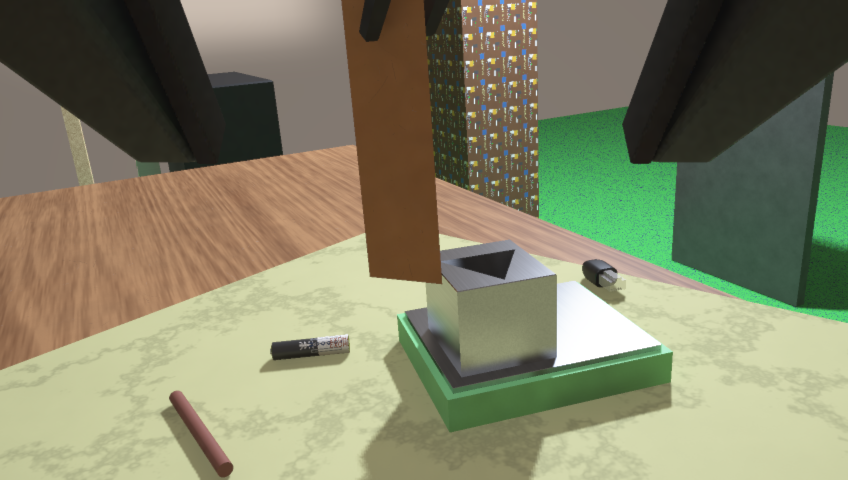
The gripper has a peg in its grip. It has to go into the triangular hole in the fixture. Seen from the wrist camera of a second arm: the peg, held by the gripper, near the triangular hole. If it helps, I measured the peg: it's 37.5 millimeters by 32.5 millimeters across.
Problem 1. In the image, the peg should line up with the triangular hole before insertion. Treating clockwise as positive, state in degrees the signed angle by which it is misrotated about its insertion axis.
-20.6°
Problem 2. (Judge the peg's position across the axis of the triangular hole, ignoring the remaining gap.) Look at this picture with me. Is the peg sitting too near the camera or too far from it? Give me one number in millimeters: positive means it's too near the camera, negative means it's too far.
+11 mm
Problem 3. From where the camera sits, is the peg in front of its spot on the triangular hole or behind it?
in front
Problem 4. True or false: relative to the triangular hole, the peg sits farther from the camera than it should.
False
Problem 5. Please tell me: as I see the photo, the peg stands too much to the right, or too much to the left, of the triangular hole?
Too much to the left
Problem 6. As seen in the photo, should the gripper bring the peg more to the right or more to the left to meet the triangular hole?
It should bring it more to the right.
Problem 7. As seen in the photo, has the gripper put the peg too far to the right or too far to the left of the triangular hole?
It has put it too far to the left.
